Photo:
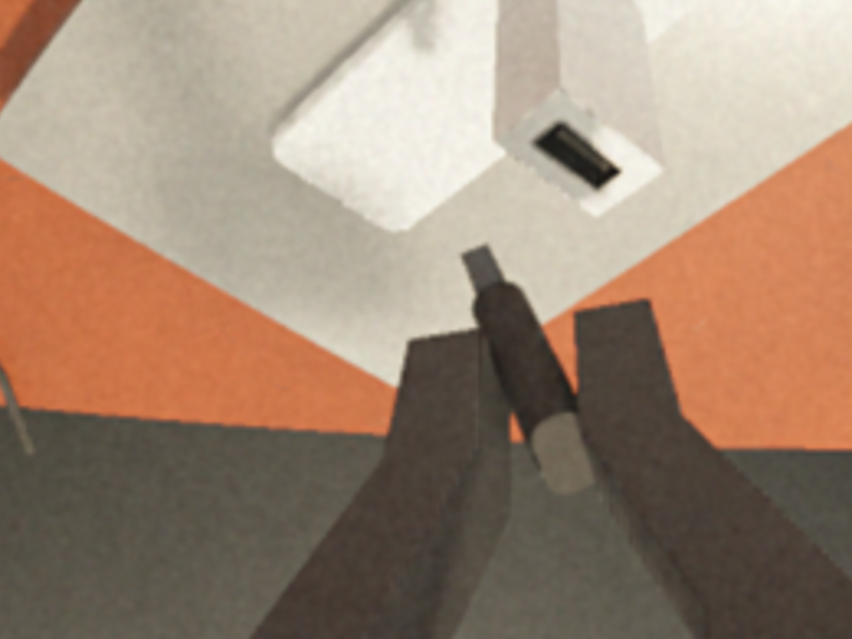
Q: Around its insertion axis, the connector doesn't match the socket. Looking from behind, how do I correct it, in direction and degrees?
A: Counter-clockwise by 32°
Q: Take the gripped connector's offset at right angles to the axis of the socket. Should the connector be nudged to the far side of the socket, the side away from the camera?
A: No
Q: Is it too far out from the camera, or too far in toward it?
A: Too far out from the camera, 21.1 mm.
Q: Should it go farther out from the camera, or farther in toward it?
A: Farther in toward the camera, 21.1 mm.
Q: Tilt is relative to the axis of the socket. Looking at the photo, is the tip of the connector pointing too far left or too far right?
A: It's pointing too far left.
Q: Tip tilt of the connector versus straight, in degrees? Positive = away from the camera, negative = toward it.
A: +15°
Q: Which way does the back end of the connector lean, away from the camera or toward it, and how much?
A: Toward the camera, 15 degrees.
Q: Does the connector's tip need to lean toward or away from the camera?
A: It needs to lean toward the camera.
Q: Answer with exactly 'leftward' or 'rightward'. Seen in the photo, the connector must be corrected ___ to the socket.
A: rightward
